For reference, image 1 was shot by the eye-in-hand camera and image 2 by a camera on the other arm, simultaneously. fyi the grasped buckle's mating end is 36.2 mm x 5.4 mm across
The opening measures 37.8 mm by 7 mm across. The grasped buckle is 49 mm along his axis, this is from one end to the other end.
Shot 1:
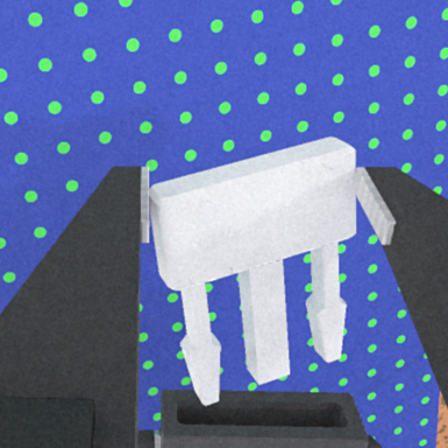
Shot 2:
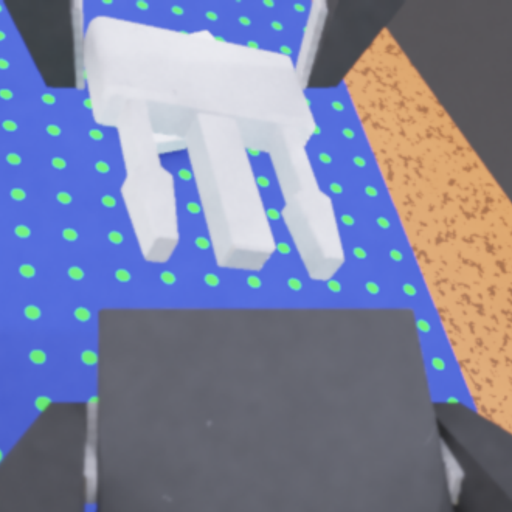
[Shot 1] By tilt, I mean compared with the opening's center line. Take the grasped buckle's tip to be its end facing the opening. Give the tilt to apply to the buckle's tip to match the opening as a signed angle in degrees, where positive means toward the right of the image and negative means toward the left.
-9°
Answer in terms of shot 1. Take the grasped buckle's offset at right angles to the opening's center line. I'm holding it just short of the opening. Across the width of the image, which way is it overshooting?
To the right.
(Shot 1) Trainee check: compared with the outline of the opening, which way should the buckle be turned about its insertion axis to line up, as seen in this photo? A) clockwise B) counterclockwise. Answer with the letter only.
A
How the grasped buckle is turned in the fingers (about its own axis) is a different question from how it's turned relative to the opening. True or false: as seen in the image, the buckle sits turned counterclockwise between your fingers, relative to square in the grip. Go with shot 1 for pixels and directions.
True
